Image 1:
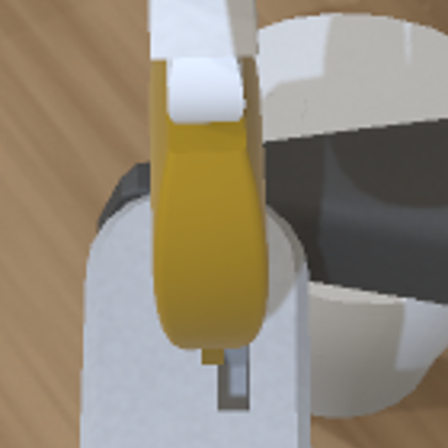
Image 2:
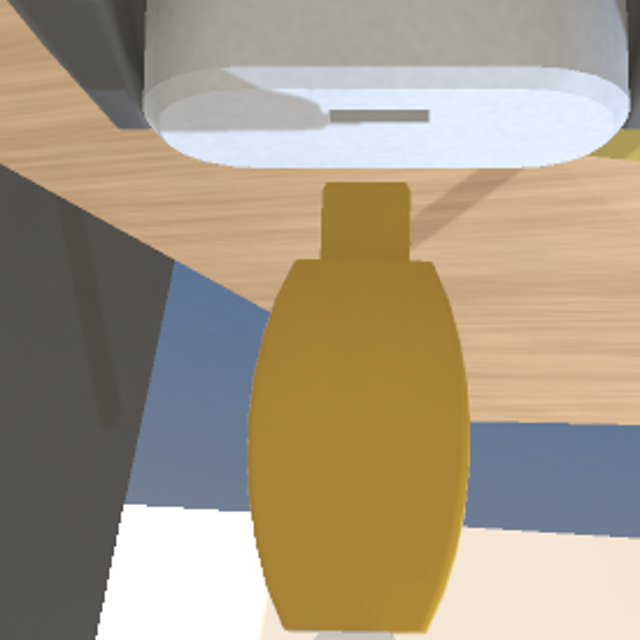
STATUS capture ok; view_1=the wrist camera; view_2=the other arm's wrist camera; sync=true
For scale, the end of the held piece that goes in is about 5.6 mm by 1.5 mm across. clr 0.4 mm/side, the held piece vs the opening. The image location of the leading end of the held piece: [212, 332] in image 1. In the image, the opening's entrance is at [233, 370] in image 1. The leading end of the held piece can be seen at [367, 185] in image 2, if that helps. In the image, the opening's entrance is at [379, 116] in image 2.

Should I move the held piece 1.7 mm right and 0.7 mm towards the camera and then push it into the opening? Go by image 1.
Not yet. Swing the held piece's tail end 2° right, pivoting on its tip. Turn it 2° clockwise, as seen from its tail end. Then make that move, and slide it straight in.
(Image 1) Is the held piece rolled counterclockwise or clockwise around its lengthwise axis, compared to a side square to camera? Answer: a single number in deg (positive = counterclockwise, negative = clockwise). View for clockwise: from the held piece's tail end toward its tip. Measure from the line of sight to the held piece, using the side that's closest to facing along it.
0
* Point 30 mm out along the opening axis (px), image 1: [252, 133]
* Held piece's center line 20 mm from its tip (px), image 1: [207, 169]
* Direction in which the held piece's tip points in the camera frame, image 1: [0.02, 0.47, 0.88]
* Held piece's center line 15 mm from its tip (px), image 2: [361, 417]
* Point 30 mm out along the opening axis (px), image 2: [379, 589]
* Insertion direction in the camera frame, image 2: [0.00, -0.98, 0.19]
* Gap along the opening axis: 4.0 mm
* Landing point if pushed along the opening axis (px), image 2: [367, 125]
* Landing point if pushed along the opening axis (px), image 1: [210, 359]
